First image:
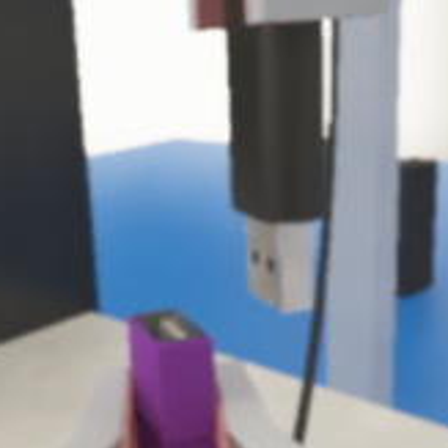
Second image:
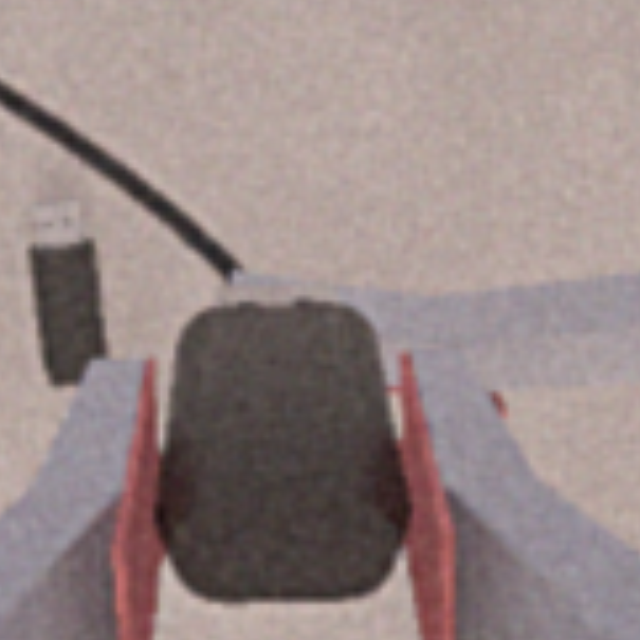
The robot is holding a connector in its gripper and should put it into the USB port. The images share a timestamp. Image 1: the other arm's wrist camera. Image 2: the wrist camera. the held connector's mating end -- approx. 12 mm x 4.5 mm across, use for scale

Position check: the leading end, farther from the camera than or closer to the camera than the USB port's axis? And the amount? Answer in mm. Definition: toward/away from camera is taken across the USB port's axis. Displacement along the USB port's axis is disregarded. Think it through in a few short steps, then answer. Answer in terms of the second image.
The second image: leading end at (275, 306), USB port at (298, 459)
The first image: leading end at (279, 300), USB port at (167, 325)
Let g be the gap along the axis, d the offset away from the second image's camera, and s the offset to the right in the second image
s ≈ -1.5 mm
In the second image it looks -14.7 mm out along the axis: 0.41 g + 0.91 d + 0.01 s = -14.7
In the first image it looks 2.5 mm out along the axis: 0.96 g - 0.08 d - 0.28 s = 2.5
Solving: g = 0.8 mm, d = -16.5 mm
=> 16.5 mm closer
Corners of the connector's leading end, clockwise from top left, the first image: (248, 291), (277, 288), (313, 308), (281, 313)
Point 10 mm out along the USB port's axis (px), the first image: (163, 250)
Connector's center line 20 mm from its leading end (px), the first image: (275, 153)
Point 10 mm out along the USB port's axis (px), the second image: (300, 503)
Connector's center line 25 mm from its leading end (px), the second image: (278, 404)
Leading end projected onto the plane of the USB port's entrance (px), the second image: (275, 303)
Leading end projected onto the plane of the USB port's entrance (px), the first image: (279, 306)
